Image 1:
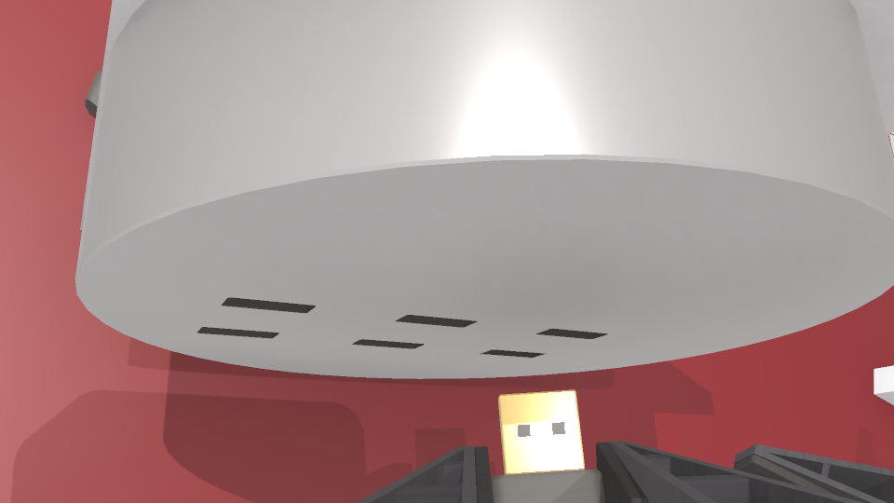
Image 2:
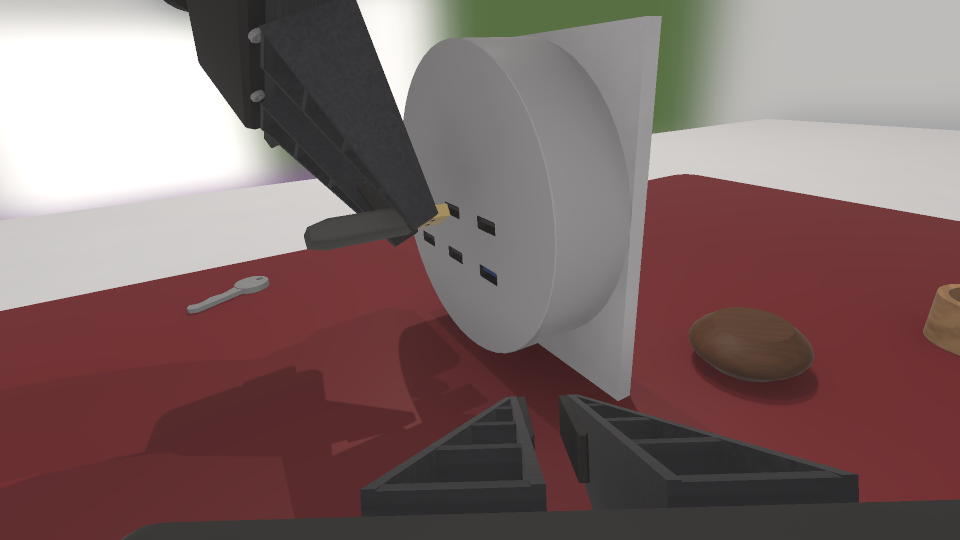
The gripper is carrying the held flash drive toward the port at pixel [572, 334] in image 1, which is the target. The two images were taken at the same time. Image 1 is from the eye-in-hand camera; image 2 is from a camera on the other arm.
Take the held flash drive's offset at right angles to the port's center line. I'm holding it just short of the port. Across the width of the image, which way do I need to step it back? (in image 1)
To the right.
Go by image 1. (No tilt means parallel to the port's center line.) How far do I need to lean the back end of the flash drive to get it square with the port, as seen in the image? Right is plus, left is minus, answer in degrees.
-2°
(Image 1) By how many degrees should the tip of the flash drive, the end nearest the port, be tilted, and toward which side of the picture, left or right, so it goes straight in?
2° to the right
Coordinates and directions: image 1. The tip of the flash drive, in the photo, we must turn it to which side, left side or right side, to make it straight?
right
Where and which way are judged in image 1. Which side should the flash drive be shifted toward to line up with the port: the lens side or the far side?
the far side
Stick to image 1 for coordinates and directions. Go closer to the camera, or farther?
Farther.
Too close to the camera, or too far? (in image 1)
Too close.
